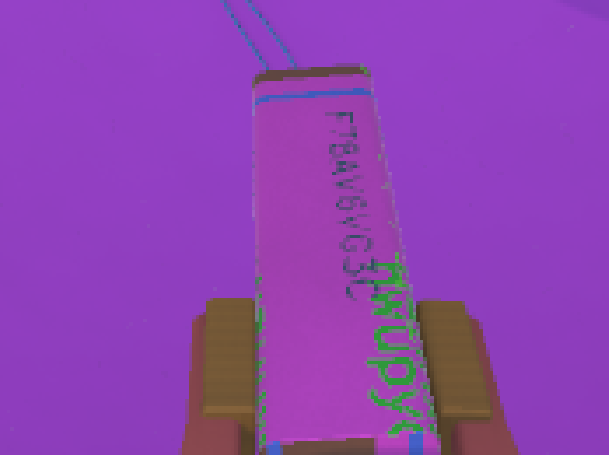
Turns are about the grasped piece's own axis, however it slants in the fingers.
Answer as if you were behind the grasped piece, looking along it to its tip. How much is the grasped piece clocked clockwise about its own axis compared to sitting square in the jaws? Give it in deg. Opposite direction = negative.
-6
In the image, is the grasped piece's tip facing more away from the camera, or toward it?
Away
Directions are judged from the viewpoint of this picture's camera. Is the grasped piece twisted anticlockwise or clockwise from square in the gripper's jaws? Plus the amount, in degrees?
Anticlockwise, 6°
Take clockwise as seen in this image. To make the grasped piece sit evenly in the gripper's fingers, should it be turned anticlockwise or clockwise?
Clockwise
